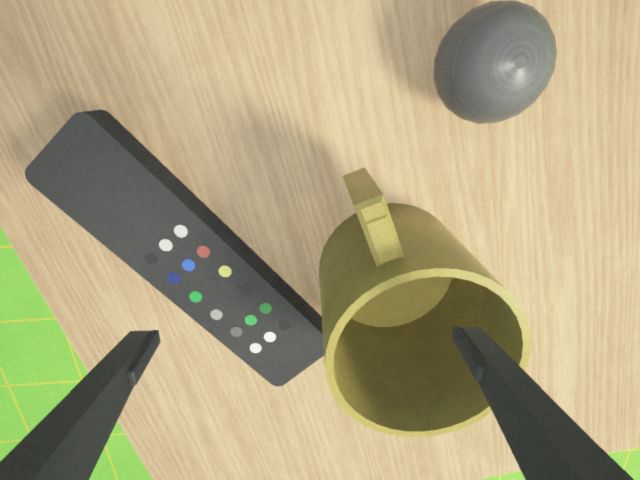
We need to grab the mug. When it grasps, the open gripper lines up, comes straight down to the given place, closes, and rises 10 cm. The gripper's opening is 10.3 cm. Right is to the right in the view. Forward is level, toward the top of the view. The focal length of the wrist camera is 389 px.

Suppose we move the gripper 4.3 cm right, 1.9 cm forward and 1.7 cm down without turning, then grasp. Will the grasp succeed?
No.

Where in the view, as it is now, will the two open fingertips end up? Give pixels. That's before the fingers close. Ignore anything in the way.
(283, 264) and (552, 262)
